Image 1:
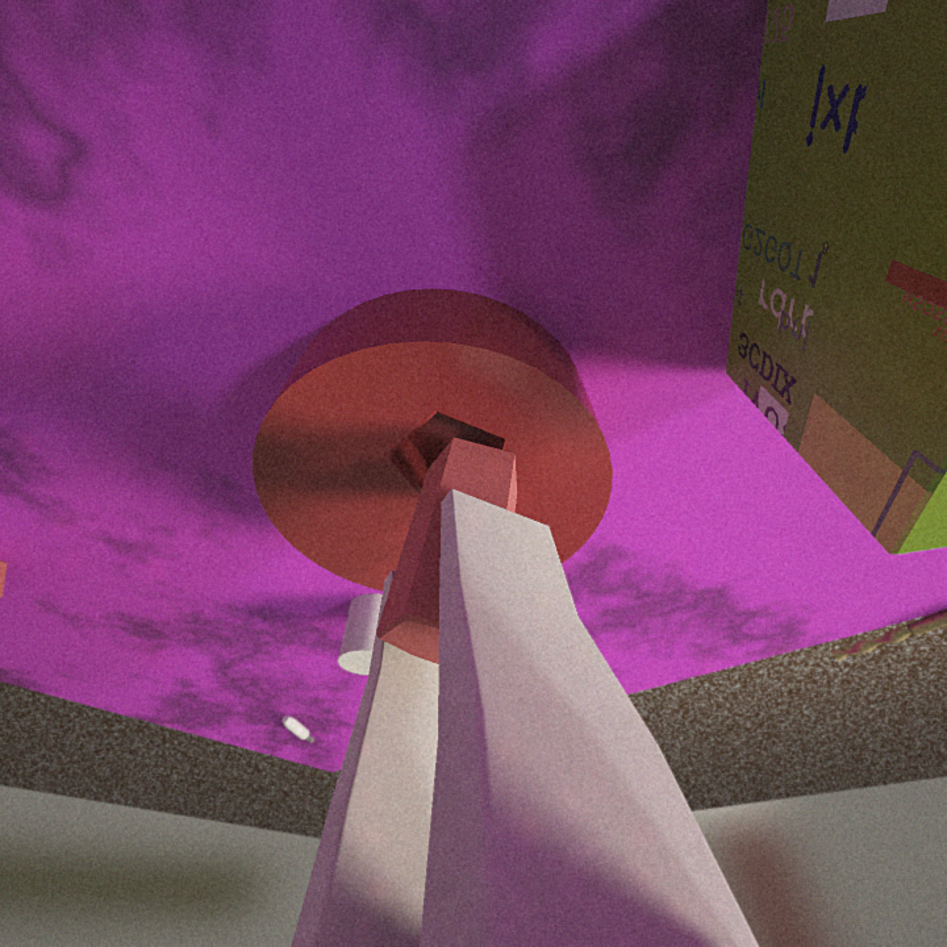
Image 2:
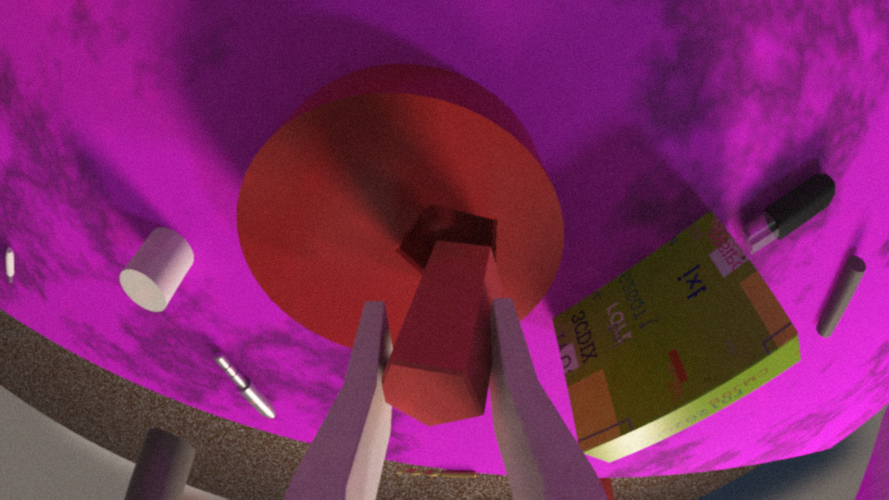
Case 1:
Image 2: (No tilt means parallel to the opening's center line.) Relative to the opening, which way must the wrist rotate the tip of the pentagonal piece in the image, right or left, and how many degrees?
Left, 11 degrees

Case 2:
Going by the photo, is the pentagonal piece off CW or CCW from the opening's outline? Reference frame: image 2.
It's off 15° CCW.

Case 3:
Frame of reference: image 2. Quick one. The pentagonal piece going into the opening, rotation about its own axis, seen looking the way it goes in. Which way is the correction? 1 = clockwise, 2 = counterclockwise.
1

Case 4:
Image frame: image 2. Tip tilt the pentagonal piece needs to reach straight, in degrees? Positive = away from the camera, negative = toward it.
-6°

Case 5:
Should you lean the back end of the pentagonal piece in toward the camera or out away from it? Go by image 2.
away

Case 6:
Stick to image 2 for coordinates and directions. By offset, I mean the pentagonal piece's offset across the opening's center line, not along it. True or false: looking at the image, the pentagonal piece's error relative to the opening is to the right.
True

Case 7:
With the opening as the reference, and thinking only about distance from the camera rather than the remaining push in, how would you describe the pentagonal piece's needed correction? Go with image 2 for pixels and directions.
Closer to the camera
